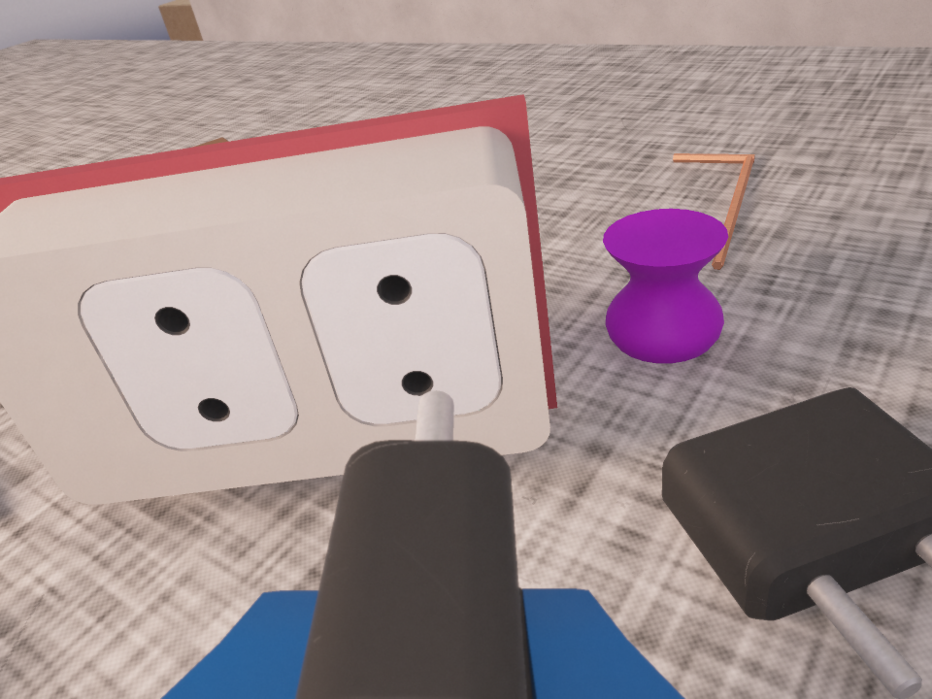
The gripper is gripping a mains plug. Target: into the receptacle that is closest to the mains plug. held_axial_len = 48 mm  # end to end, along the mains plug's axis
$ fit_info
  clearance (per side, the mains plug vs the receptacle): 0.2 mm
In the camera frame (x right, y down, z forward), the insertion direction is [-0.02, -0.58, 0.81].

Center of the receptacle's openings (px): (406, 338)
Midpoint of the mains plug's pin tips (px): (437, 460)
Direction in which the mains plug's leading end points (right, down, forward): [0.00, -0.54, 0.84]
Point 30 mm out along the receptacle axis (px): (395, 469)
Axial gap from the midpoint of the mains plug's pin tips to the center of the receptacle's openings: 29.5 mm
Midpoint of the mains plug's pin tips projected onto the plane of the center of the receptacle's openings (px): (440, 333)
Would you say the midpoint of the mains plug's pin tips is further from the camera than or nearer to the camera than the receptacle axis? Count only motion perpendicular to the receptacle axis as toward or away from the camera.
Nearer
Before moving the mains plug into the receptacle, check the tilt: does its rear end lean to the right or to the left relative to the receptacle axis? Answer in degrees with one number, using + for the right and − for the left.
-1
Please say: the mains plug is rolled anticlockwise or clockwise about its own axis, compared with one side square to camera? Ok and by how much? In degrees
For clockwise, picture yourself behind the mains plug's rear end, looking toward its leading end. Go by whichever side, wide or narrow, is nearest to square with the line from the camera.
3° anticlockwise
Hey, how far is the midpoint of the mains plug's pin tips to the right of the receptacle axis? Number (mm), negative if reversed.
5.5
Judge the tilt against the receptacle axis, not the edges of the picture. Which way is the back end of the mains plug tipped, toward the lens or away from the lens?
Toward the lens
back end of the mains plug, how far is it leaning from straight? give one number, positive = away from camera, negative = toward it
-3°
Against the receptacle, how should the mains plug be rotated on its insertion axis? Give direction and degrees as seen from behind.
Anticlockwise 9°
